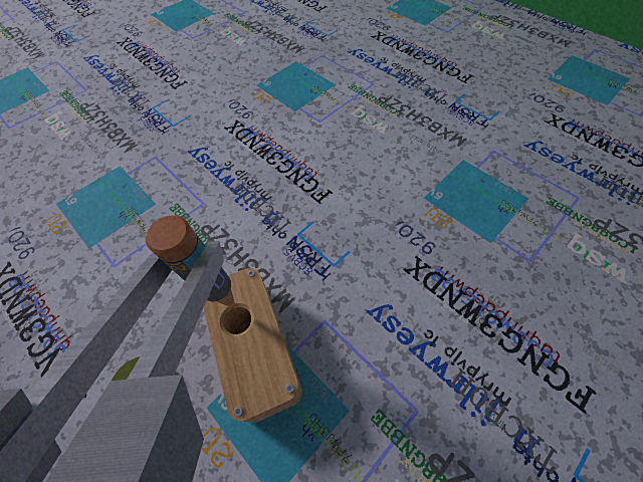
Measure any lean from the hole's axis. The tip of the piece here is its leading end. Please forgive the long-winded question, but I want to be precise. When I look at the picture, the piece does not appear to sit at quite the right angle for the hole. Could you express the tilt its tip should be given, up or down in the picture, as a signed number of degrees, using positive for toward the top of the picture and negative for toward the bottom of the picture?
-2°
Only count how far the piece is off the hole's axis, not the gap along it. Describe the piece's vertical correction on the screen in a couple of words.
Move it down
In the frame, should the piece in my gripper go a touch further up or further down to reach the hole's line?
down
